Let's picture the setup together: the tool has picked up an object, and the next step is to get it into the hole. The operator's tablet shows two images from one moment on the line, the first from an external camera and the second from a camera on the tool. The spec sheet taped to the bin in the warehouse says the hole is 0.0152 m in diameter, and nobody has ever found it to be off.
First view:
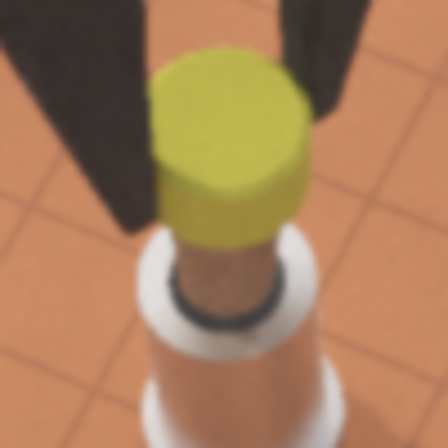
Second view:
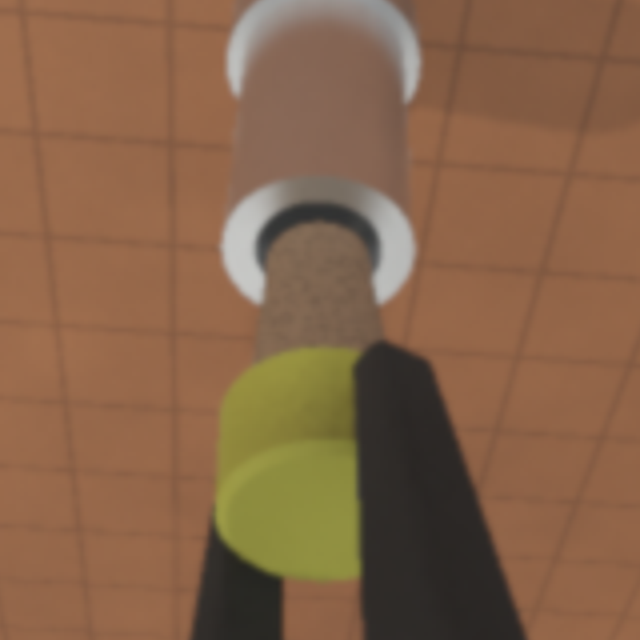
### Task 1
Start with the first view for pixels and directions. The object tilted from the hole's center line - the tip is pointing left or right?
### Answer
Left

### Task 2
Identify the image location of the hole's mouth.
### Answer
[226, 280]

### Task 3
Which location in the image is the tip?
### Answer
[226, 273]

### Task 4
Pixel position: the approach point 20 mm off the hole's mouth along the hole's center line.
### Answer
[217, 206]

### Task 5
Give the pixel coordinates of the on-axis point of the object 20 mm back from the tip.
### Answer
[225, 195]

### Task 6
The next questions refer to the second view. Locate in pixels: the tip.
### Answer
[318, 264]

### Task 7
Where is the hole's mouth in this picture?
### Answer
[318, 252]

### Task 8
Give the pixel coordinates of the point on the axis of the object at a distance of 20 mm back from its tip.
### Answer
[321, 384]

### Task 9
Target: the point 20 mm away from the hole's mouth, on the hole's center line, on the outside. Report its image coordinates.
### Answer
[314, 376]

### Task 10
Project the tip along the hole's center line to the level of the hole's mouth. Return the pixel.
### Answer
[318, 252]

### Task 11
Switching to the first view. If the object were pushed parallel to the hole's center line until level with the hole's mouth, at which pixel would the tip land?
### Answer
[227, 280]
